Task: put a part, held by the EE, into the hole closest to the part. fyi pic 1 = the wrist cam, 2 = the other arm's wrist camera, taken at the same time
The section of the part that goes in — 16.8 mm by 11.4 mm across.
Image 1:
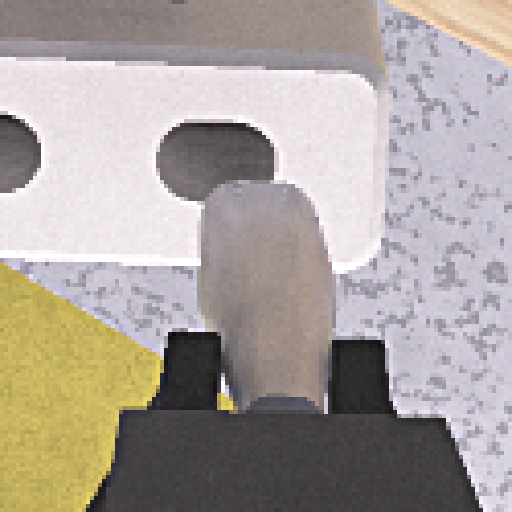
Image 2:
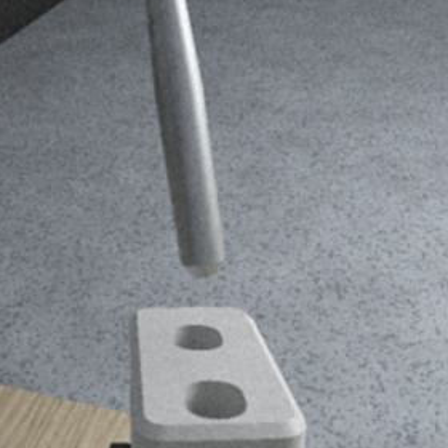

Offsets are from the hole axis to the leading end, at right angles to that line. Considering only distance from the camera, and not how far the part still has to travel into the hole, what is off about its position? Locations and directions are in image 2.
It is too far from the camera
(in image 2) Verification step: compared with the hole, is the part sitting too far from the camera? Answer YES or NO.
YES
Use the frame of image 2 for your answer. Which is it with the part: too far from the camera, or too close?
Too far from the camera, 7.1 mm.
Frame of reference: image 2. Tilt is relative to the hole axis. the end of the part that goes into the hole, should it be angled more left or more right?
left
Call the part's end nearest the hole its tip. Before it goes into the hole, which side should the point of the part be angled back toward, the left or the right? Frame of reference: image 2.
It should be angled back toward the left.
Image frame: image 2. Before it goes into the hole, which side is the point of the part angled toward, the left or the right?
It's angled toward the right.
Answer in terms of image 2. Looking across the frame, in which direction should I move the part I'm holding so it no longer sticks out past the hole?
To the left.
